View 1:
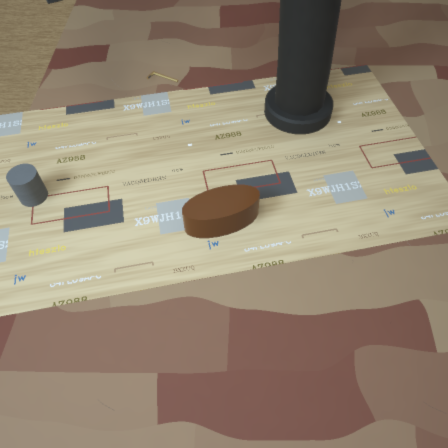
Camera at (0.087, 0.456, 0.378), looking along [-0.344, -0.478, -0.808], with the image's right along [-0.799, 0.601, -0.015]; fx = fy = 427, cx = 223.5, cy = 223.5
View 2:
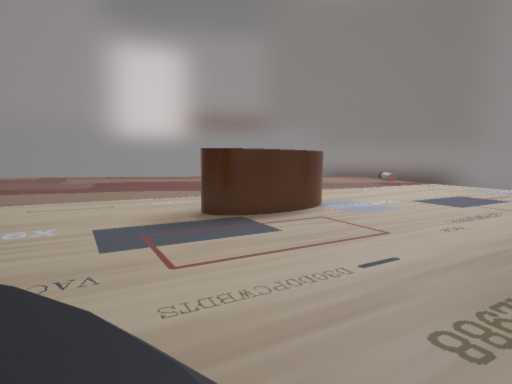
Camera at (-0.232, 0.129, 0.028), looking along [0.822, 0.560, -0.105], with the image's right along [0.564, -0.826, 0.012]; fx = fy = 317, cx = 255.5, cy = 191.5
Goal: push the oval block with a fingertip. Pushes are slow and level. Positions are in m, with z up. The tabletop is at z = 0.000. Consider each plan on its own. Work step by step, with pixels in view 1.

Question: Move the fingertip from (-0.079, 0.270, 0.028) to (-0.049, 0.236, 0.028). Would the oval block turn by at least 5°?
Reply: Center of mass: (221, 211)
Path: (249, 228) to (206, 221)
Looking along the push, its line passes 0.025 m left of the center of mass.
Pushing on the left turns it clockwise.
Answer: Yes

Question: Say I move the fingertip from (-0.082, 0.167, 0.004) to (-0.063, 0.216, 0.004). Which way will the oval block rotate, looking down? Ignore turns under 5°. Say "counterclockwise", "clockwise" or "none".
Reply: Center of mass: (221, 211)
Path: (195, 182) to (206, 216)
Looking along the push, its line passes 0.015 m right of the center of mass.
Pushing on the right turns it counterclockwise.
Answer: counterclockwise
